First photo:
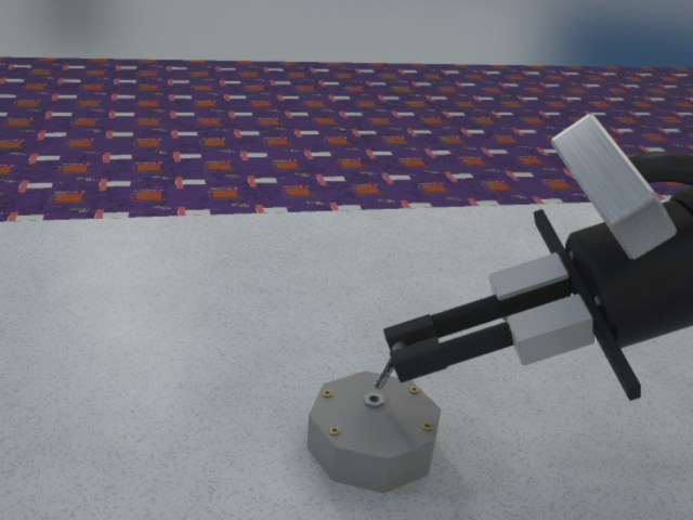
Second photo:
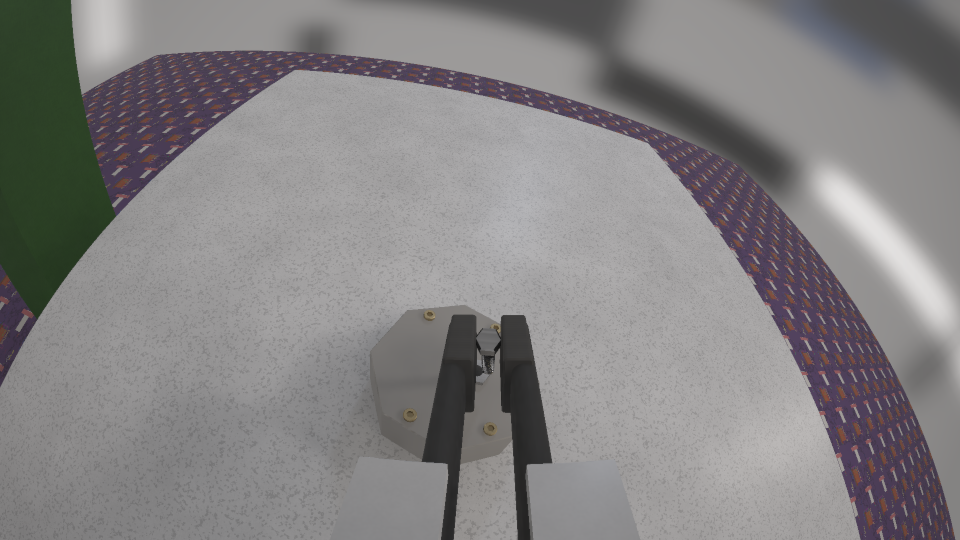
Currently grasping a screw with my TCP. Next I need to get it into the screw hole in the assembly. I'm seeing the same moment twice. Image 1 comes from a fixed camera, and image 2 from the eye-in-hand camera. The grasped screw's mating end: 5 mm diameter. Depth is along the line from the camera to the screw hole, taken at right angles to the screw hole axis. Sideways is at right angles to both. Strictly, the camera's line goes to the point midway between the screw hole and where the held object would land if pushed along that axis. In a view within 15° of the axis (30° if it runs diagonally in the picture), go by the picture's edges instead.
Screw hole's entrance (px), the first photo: [374, 398]
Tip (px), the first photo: [378, 386]
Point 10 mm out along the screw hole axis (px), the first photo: [375, 384]
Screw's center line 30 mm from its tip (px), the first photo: [399, 351]
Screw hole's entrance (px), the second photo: [476, 370]
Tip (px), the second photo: [488, 369]
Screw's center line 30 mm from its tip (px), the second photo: [488, 343]
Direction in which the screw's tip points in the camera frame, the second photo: [0.02, 0.53, 0.85]
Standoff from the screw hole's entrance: 6.0 mm
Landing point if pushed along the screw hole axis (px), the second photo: [484, 376]
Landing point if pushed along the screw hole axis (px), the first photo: [377, 394]

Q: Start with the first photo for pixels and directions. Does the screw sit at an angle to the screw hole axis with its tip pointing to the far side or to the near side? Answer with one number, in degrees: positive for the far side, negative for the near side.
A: 9

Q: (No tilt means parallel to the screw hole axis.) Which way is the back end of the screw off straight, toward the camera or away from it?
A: Toward the camera, by 9°.

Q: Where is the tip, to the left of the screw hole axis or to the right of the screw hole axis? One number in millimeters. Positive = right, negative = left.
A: 1.5

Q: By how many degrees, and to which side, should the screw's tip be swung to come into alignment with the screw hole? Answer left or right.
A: 19 degrees, right

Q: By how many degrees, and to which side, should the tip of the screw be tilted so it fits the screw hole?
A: 19° to the right

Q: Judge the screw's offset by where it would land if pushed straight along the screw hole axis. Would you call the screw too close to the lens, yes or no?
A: No

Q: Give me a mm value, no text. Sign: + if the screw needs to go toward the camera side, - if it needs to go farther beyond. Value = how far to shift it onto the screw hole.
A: 4.1
